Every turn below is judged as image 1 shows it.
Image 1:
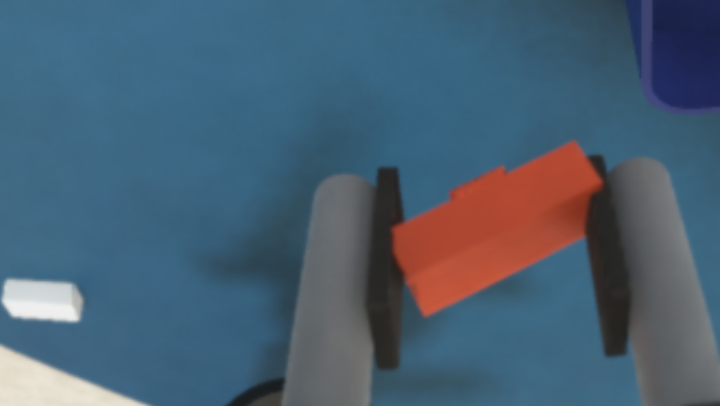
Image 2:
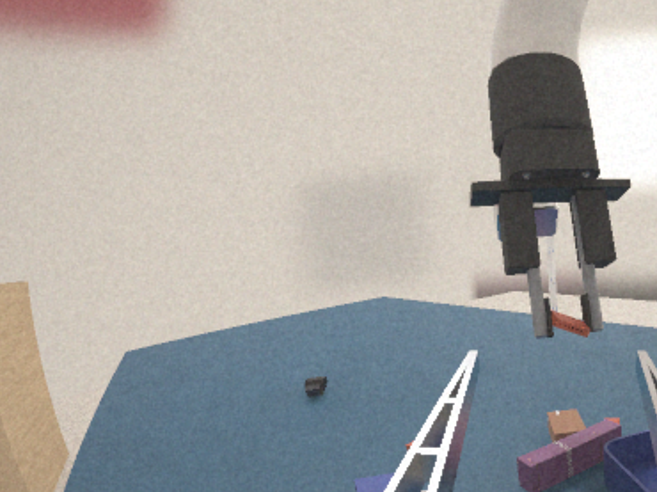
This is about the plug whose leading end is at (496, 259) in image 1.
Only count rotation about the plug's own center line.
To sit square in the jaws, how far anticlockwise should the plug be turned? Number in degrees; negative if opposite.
-24.9

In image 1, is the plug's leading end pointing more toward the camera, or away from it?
away

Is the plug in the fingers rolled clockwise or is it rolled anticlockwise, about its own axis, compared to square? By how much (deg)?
anticlockwise, 24.9°
